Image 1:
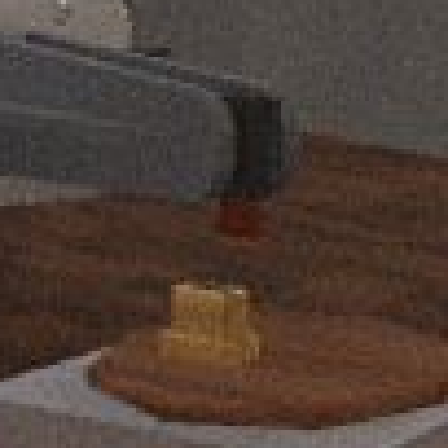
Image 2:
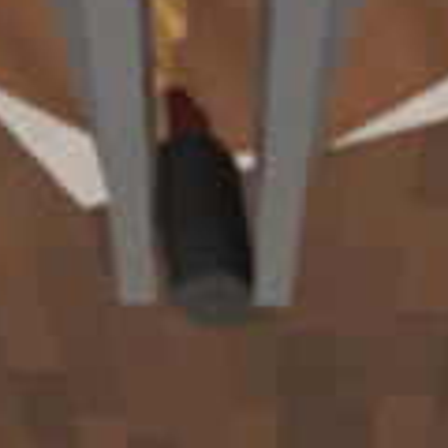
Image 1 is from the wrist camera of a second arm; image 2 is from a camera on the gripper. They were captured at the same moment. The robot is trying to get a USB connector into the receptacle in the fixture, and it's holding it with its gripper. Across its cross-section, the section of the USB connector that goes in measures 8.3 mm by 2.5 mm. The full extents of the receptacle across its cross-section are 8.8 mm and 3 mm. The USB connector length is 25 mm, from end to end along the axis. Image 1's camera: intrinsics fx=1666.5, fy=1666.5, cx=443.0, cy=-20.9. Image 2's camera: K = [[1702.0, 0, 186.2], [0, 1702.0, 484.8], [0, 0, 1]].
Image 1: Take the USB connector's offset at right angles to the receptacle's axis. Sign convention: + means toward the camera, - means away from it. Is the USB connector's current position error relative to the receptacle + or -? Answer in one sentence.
The error is -.
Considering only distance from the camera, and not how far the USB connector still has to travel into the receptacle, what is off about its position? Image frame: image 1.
It is too far from the camera
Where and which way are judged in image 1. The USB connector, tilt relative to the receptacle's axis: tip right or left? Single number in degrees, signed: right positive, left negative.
-4
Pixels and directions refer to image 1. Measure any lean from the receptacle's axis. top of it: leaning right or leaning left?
right
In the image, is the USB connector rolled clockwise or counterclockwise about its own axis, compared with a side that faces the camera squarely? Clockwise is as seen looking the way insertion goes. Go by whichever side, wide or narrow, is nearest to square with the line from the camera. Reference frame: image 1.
Clockwise
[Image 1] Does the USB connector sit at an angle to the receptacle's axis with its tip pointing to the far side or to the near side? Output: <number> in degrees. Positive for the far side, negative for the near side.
-6
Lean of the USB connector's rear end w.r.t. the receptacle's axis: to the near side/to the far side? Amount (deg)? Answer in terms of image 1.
6 deg to the far side
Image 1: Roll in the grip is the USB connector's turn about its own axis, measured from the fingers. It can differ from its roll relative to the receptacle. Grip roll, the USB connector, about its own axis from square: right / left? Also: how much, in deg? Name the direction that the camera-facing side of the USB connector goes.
27 deg right
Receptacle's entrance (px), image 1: [210, 287]
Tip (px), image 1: [237, 236]
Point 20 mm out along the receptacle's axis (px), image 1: [212, 172]
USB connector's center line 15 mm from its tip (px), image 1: [245, 151]
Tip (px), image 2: [187, 105]
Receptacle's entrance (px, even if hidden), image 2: [123, 64]
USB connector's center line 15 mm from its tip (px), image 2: [204, 221]
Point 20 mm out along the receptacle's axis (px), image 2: [120, 220]
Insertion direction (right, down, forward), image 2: [0.00, -0.92, 0.38]
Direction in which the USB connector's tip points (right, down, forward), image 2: [-0.12, -0.90, 0.42]
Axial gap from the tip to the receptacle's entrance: 7.8 mm
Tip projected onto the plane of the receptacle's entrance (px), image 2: [187, 45]
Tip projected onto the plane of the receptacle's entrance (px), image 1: [237, 279]
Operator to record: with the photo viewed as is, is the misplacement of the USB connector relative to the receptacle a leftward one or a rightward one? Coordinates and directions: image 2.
Rightward
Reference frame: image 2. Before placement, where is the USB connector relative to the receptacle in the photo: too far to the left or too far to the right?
It's too far to the right.
